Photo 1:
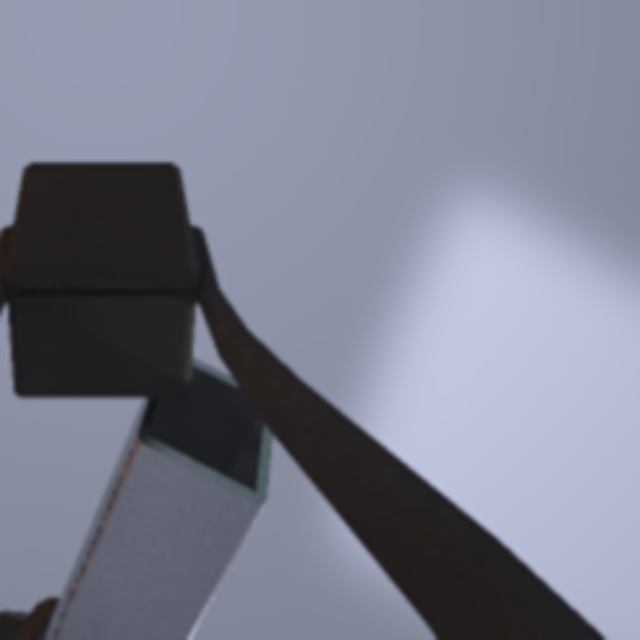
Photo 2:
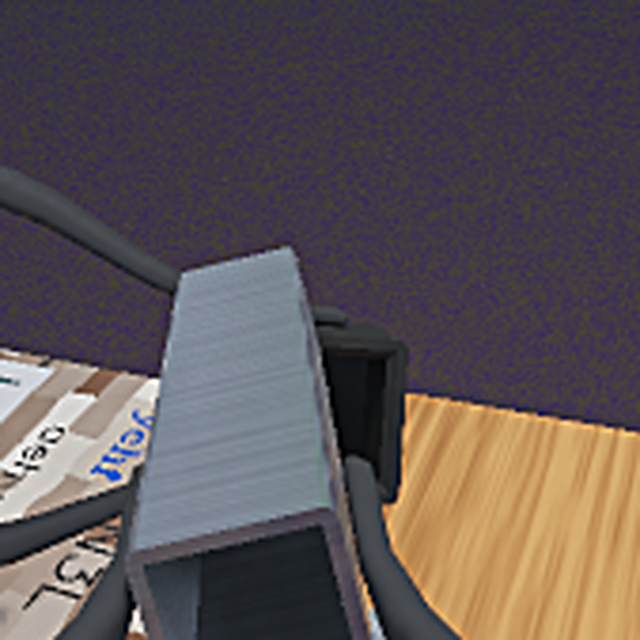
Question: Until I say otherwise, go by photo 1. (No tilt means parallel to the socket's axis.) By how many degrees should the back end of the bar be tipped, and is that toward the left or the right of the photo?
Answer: 15°, toward the right.

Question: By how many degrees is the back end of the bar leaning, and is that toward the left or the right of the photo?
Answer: 15°, toward the left.

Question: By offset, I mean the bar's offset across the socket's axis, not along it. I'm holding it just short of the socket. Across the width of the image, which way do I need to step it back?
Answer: To the left.

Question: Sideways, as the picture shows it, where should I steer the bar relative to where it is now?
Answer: Further left

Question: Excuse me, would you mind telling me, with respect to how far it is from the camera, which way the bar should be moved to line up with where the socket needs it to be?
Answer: Farther from the camera

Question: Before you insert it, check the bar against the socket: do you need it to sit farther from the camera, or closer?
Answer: Farther

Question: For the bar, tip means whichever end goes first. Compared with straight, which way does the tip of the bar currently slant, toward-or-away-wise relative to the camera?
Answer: Away from the camera

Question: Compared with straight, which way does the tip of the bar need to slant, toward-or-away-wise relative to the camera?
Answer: Toward the camera

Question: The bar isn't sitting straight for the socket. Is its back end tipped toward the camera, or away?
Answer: Toward
